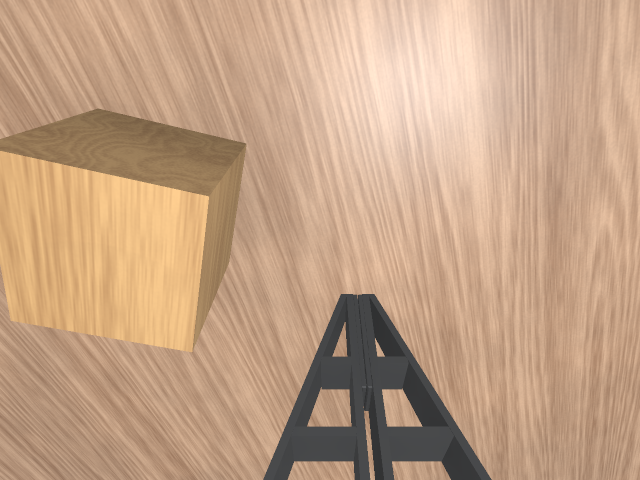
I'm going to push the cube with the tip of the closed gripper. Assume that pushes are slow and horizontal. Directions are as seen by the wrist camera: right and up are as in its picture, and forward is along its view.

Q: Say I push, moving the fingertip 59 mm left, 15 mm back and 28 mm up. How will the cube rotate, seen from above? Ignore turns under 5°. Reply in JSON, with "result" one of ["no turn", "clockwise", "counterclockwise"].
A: {"result": "counterclockwise"}

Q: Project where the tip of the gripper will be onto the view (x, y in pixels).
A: (125, 204)

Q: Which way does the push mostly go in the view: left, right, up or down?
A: left

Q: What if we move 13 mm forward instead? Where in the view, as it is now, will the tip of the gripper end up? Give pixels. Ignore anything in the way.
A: (352, 299)

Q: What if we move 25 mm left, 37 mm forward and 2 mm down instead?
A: (282, 294)

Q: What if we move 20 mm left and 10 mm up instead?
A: (286, 273)

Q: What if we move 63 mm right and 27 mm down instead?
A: (574, 401)

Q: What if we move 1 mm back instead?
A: (356, 307)
